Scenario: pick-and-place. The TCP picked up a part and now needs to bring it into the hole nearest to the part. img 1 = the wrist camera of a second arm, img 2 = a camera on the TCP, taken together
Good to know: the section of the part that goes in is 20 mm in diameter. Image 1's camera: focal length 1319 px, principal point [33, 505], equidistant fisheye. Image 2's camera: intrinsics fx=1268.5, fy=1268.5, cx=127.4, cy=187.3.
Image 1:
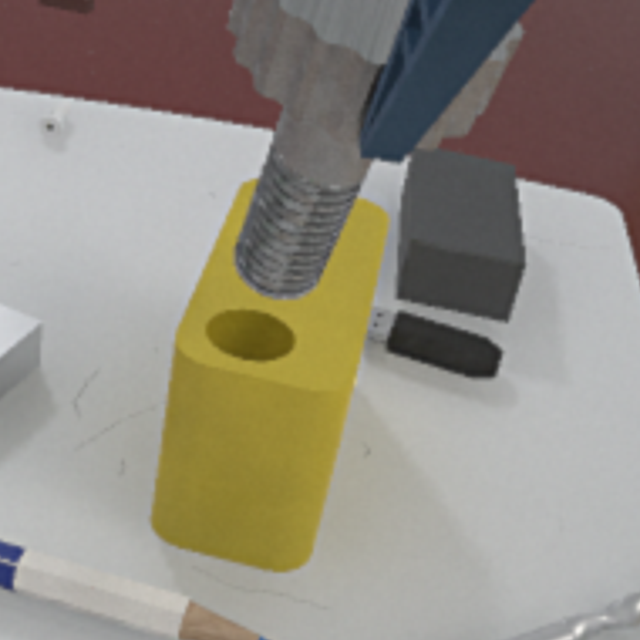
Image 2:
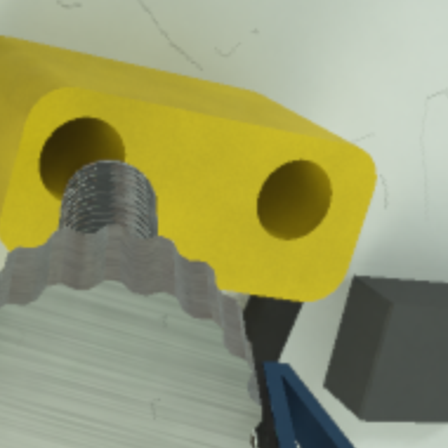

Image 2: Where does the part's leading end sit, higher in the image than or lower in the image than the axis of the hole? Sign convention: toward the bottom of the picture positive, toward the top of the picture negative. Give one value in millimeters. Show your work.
Tip at [109, 201], hole at [82, 161]
Gap along the axis ≈ 19.0 mm
Pushed straight in, it lands at [79, 174]
Its miss has a component of 12.4 px toward the bottom of the picture
Scale that way ≈ 4.28 px/mm
Offset = 12.4 / 4.28 = 2.9 mm
So: 2.9

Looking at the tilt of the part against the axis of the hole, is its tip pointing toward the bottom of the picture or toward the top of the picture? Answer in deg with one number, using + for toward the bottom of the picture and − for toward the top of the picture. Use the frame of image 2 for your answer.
-3
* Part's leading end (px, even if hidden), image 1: [276, 265]
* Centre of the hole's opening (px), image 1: [250, 334]
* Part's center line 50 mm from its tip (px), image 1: [339, 106]
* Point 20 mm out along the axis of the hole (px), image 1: [263, 258]
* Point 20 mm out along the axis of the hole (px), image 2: [114, 189]
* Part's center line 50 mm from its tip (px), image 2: [104, 316]
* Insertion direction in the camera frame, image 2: [-0.36, -0.31, 0.88]
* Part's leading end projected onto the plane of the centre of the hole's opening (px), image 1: [263, 337]

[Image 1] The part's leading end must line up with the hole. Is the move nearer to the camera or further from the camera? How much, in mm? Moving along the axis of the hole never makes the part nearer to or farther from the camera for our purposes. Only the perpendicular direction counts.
Further, 0.2 mm
